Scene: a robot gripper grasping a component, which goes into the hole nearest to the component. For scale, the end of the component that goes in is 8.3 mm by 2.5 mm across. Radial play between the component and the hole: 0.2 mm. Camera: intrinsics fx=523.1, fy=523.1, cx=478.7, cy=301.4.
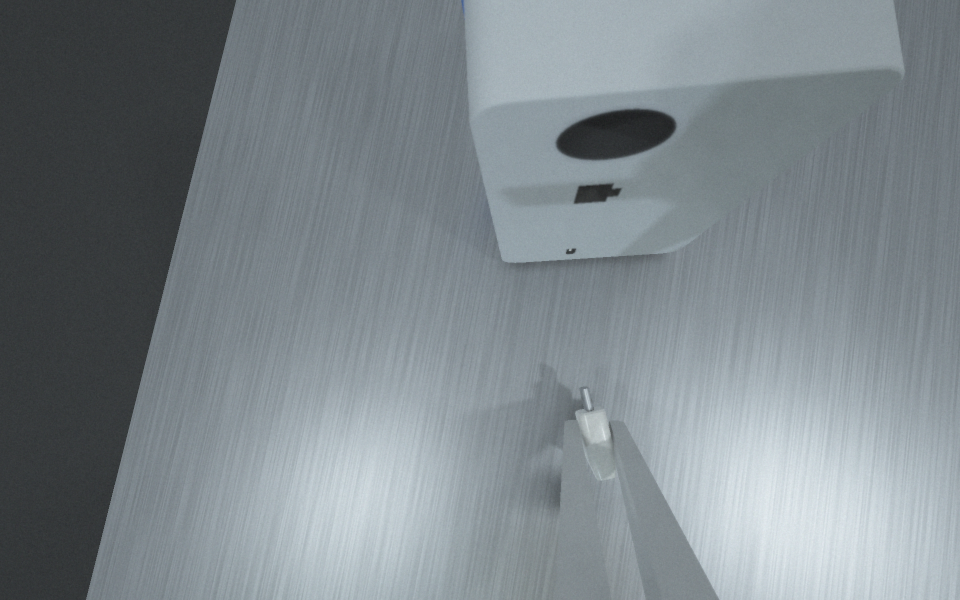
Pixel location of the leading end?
x=583, y=387

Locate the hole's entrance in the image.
x=570, y=251

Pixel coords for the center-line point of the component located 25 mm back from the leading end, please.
x=603, y=469

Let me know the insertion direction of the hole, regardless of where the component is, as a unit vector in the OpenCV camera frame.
[-0.05, -0.99, 0.13]

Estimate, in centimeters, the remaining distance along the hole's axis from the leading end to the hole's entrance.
4.36 cm

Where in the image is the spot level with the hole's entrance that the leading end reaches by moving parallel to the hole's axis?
x=573, y=249

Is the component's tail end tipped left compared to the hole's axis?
no

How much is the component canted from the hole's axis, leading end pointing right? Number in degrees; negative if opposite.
-9

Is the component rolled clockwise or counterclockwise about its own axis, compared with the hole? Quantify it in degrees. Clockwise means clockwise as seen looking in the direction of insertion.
0°

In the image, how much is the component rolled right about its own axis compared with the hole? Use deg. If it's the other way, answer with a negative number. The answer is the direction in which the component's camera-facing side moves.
0

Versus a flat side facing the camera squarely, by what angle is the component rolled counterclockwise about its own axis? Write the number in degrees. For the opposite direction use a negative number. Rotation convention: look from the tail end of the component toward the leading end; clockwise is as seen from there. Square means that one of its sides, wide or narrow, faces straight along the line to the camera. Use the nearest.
-5
